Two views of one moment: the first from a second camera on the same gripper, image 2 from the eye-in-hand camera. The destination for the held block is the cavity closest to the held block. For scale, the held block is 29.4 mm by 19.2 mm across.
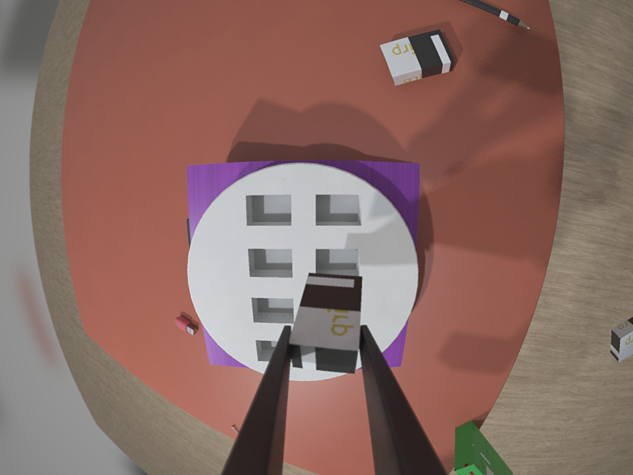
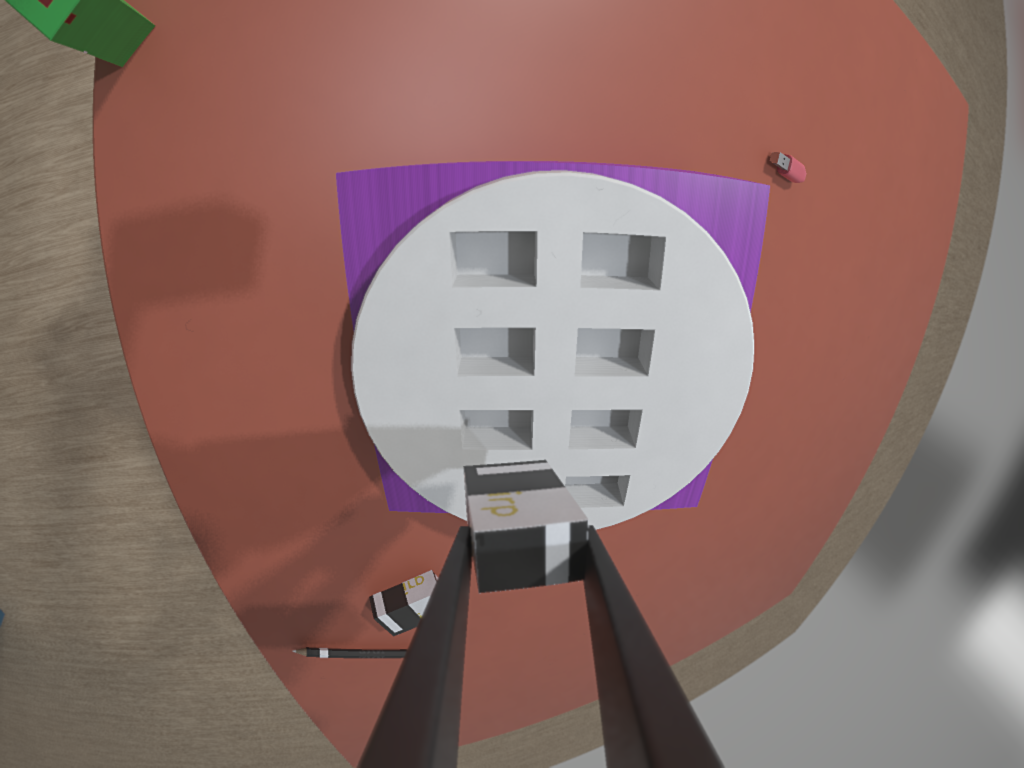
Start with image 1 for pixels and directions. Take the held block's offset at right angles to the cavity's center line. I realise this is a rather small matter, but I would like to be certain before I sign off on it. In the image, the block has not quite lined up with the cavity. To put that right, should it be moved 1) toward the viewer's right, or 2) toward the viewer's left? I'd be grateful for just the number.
1

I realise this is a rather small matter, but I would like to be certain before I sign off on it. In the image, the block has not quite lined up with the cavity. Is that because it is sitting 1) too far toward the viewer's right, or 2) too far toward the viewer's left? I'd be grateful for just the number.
2

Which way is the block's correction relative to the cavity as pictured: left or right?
Right

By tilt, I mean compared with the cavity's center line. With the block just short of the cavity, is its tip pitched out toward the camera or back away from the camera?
Out toward the camera

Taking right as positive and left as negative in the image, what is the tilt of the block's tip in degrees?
13.0°

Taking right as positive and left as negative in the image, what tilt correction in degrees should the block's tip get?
-13.0°

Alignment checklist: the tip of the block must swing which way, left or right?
left

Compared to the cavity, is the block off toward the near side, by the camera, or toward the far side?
Toward the far side, 1.4 mm.
